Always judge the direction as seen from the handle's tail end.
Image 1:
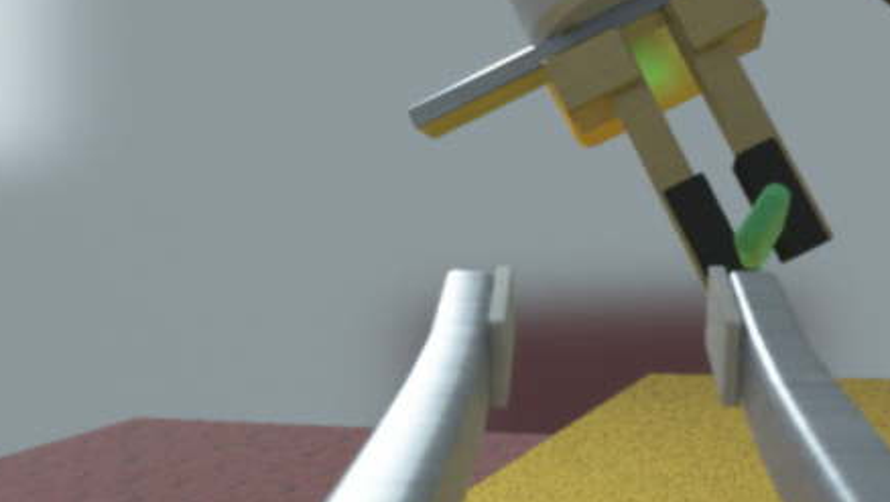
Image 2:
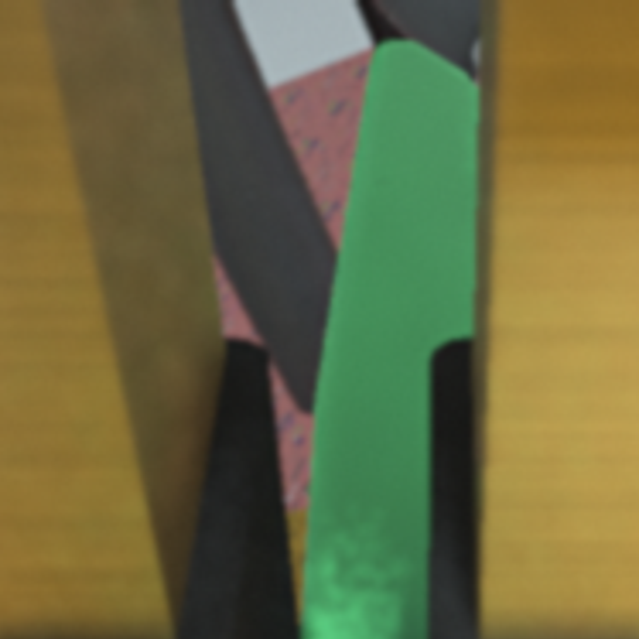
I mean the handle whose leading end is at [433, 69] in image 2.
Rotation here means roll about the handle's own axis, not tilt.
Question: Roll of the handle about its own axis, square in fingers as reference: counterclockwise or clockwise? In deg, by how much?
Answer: clockwise, 30°
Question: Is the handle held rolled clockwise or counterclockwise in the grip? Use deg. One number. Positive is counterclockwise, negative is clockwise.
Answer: -30
